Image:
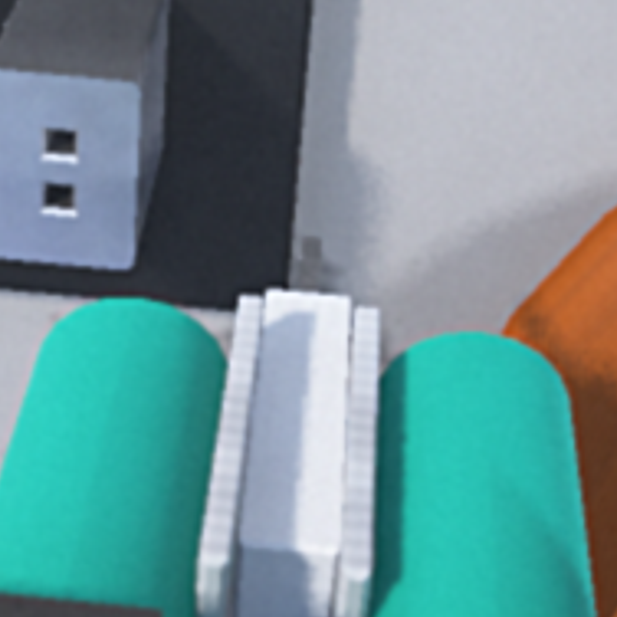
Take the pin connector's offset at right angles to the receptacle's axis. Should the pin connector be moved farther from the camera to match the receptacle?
No

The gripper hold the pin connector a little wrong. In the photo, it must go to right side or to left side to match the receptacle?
Left side

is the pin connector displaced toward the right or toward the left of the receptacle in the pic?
toward the right
